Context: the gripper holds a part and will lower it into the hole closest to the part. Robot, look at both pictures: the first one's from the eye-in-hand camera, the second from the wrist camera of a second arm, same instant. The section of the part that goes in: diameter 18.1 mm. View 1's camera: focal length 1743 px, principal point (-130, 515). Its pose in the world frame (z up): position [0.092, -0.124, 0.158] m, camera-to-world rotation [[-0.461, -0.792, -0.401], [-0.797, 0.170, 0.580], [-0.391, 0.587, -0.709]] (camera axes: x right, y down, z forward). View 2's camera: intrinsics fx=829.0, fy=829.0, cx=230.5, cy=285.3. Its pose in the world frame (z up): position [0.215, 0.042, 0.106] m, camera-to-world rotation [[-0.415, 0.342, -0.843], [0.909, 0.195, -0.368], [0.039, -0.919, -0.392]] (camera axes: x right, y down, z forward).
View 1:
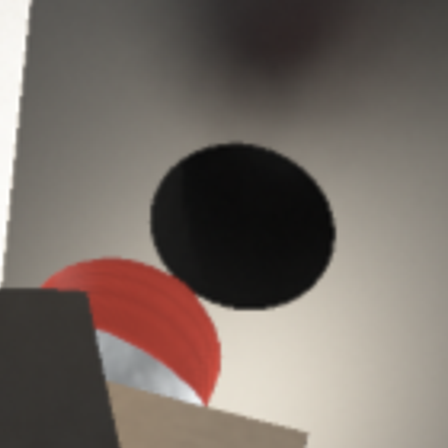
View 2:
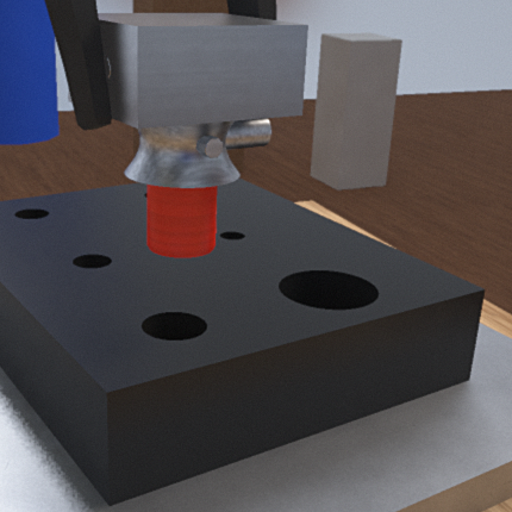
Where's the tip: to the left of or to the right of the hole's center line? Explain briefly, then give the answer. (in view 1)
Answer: Tip at (123, 341), hole at (240, 229)
Gap along the axis ≈ 25.5 mm
Pushed straight in, it lands at (196, 210)
Its miss has a component of 47.6 px left
Scale that way ≈ 10.04 px/mm
Offset = 47.6 / 10.04 = 4.7 mm
=> left

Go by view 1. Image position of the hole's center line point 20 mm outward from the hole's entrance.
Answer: (188, 332)

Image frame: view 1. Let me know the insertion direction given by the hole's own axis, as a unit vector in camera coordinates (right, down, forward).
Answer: [0.39, -0.59, 0.71]

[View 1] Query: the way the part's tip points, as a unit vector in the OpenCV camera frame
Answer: [0.37, -0.60, 0.71]

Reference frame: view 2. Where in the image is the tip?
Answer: (181, 247)

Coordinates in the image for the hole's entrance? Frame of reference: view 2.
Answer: (174, 325)

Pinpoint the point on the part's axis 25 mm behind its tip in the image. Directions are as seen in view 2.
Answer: (182, 154)

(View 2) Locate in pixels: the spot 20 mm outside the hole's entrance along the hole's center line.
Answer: (175, 259)

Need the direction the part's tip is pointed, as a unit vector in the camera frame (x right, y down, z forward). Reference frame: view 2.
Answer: [-0.04, 0.93, 0.37]

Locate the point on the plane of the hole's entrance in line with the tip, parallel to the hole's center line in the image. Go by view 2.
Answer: (179, 332)

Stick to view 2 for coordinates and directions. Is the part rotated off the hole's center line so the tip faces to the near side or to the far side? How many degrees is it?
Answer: 2° to the near side

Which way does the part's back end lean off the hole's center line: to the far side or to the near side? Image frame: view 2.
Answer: far side
